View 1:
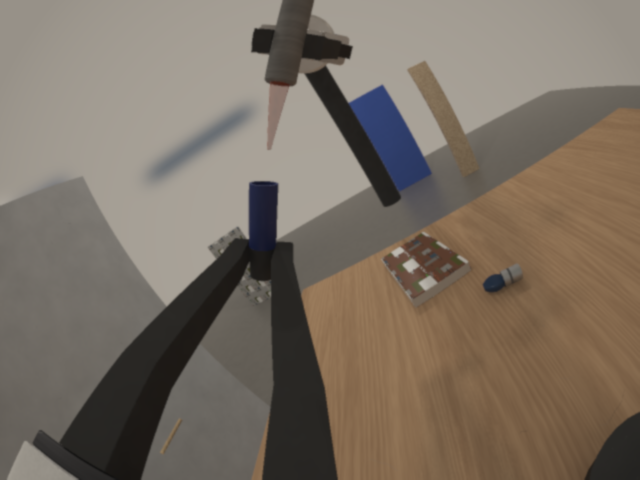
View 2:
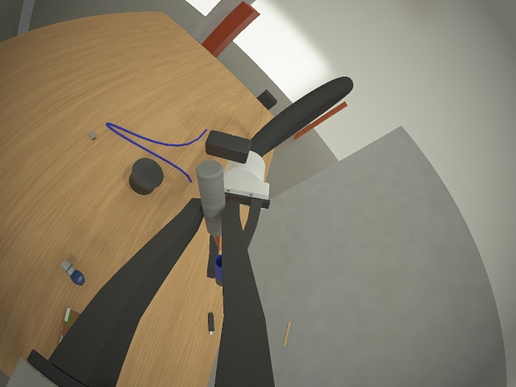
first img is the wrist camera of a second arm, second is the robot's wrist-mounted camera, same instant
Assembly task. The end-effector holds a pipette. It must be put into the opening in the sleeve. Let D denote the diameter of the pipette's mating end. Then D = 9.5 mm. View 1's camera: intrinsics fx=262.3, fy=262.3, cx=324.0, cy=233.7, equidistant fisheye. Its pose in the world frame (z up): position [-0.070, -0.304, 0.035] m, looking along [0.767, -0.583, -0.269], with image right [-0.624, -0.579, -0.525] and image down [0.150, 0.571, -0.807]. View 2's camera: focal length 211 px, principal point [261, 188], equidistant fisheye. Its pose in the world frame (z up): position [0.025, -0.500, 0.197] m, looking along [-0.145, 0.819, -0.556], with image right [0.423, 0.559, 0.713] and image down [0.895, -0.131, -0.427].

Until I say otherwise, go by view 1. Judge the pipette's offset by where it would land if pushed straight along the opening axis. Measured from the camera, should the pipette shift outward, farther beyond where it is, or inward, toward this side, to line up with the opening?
Outward

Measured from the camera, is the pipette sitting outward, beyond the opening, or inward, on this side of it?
Inward

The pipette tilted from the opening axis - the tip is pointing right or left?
Left

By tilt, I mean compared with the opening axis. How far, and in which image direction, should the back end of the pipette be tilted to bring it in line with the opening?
5° to the left
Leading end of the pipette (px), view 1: [268, 149]
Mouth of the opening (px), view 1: [263, 183]
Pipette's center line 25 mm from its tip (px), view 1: [277, 99]
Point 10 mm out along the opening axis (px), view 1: [264, 163]
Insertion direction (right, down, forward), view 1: [-0.09, 0.93, 0.34]
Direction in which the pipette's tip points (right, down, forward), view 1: [-0.17, 0.93, 0.34]
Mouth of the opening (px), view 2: [222, 261]
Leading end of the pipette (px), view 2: [220, 249]
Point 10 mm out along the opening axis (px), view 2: [222, 256]
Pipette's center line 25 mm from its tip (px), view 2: [217, 234]
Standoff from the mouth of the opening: 17 mm
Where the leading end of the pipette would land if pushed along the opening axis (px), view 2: [220, 258]
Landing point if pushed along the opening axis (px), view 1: [267, 184]

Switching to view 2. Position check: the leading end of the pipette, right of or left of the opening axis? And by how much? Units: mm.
2 mm left

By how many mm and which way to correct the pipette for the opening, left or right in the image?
2 mm right
